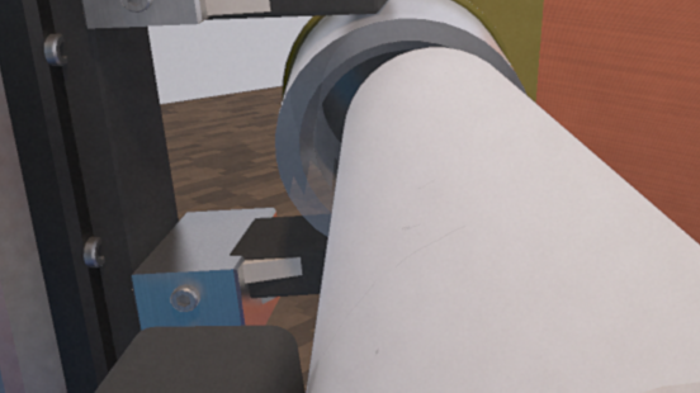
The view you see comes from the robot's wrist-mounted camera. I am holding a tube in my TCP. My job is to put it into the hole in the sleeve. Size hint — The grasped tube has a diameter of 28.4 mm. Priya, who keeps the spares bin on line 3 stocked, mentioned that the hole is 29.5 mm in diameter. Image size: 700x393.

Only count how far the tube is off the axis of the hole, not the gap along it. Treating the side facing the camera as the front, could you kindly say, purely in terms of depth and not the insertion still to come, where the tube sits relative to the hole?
In front of it

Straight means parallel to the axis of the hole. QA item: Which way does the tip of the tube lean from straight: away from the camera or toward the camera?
The tip leans 7° away from the camera.

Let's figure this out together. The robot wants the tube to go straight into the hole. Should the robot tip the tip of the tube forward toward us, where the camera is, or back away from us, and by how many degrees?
Forward toward us, 7 degrees.

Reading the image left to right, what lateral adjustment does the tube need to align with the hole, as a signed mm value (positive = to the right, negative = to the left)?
-4.3 mm
